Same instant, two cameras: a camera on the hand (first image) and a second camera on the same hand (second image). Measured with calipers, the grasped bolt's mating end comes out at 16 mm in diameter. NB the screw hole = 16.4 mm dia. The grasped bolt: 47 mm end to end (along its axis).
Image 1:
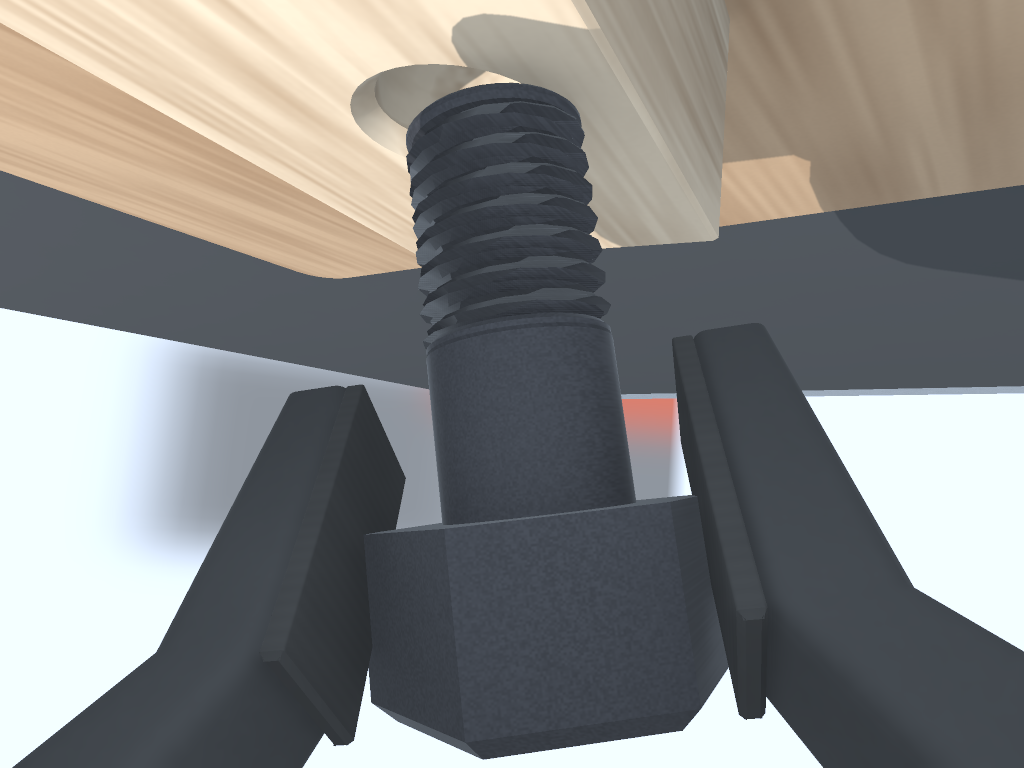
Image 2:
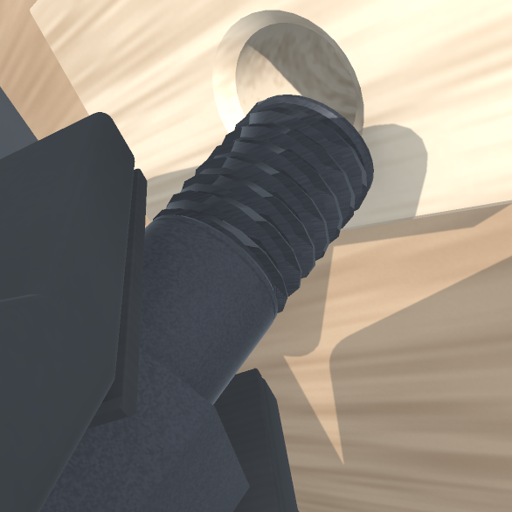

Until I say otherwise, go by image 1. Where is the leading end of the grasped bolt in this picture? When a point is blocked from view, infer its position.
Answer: (493, 131)
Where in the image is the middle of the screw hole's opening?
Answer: (458, 125)
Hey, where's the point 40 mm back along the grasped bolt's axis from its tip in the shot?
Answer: (549, 600)
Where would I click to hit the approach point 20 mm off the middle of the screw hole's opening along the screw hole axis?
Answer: (437, 330)
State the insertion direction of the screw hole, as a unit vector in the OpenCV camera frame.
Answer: [0.09, -0.99, 0.13]
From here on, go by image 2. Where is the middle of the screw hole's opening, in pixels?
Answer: (281, 102)
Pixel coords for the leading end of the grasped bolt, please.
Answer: (308, 151)
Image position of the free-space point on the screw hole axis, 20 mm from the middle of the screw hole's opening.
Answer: (163, 185)
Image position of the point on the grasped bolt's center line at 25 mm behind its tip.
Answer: (174, 316)
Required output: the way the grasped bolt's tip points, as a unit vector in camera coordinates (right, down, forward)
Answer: [0.61, -0.70, 0.36]
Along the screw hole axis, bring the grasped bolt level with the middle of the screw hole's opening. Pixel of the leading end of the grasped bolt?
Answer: (323, 139)
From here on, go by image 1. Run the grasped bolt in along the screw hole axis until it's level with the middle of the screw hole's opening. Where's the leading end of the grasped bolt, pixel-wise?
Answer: (496, 99)
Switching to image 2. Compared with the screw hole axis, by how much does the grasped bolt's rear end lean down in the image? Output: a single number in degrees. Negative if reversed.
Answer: 10
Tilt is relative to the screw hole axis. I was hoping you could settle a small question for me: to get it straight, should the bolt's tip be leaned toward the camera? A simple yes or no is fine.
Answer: No
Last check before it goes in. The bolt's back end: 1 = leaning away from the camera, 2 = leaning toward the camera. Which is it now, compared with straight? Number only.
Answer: 1
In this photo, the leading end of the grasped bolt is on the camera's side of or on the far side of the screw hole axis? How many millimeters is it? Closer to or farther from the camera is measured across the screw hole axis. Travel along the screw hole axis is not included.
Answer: camera's side, 1.7 mm
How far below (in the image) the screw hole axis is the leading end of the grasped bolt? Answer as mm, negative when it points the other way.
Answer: 6.3
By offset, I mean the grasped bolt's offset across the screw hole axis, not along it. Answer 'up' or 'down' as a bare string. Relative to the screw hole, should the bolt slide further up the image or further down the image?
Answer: up
